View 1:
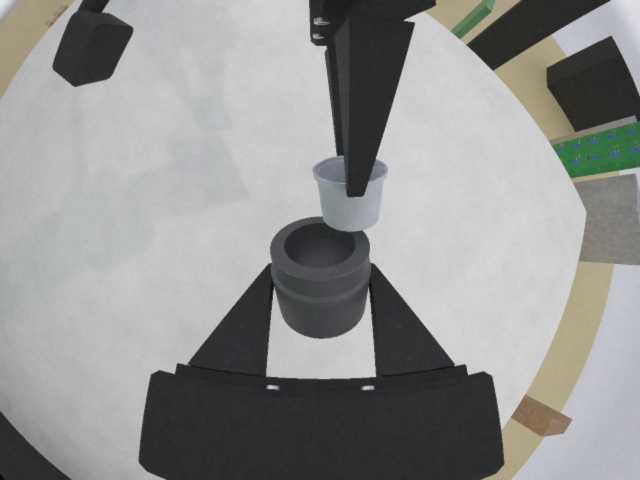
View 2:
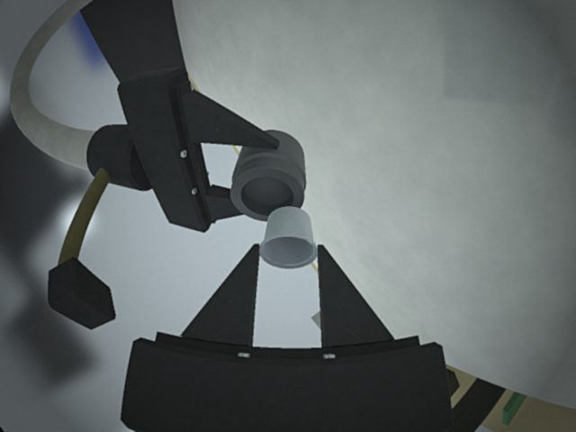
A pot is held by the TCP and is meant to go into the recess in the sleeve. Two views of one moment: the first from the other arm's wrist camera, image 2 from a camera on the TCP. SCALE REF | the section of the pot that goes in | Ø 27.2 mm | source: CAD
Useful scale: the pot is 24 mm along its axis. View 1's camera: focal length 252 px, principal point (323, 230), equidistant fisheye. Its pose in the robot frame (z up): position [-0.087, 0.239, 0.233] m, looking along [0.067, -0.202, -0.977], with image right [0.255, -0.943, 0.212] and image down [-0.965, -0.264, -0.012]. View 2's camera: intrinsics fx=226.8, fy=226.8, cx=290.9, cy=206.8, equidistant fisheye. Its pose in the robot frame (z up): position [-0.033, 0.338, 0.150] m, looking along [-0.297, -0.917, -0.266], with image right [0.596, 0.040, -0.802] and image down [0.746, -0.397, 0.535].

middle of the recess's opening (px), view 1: (319, 242)
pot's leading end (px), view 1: (351, 214)
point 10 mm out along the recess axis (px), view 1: (318, 224)
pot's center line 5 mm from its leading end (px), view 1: (350, 205)
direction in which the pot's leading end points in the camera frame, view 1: [0.07, 0.80, 0.59]
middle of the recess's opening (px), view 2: (267, 197)
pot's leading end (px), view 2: (289, 222)
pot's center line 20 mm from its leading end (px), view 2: (288, 248)
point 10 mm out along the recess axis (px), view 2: (265, 210)
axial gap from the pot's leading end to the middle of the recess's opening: 5.6 mm
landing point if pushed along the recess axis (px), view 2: (289, 215)
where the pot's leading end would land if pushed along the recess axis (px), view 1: (350, 224)
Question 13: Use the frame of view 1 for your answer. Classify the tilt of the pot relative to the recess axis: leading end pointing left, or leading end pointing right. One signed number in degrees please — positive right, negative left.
2
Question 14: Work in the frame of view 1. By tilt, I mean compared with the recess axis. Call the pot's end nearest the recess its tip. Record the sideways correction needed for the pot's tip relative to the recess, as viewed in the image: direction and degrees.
Left, 2°
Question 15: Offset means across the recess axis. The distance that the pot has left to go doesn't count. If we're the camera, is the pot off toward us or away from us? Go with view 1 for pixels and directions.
away from us
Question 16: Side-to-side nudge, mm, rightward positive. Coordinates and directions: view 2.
-14.6 mm
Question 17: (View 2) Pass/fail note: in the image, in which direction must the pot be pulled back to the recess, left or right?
Left
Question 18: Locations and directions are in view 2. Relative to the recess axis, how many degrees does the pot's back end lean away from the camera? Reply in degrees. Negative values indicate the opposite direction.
-2
